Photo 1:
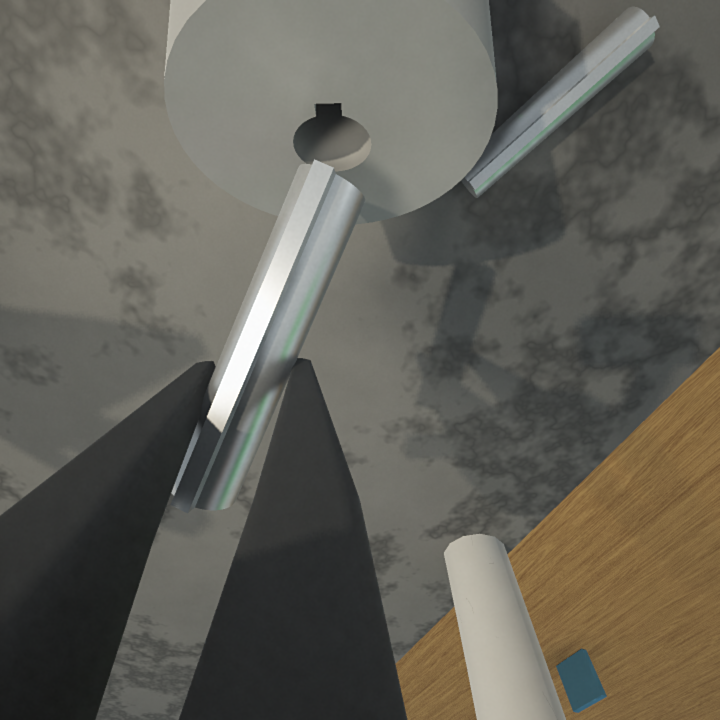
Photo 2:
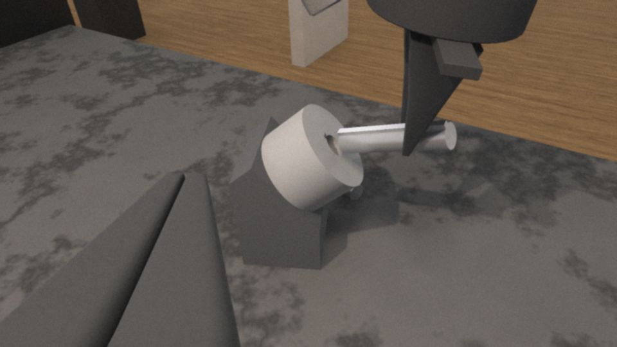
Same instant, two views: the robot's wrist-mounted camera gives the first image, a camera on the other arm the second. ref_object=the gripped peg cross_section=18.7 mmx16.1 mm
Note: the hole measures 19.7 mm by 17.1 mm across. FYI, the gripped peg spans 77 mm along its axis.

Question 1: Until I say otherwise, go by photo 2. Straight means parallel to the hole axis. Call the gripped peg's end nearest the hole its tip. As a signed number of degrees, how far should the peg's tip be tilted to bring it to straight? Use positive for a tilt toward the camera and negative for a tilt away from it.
+18°
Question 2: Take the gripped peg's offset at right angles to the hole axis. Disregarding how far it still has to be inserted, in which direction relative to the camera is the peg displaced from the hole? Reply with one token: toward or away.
away
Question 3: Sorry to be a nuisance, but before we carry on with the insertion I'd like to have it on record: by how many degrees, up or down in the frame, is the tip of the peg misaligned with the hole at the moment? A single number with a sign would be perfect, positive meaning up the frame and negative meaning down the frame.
+23°
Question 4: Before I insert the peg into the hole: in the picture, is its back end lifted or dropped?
Dropped
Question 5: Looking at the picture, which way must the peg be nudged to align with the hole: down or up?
Up
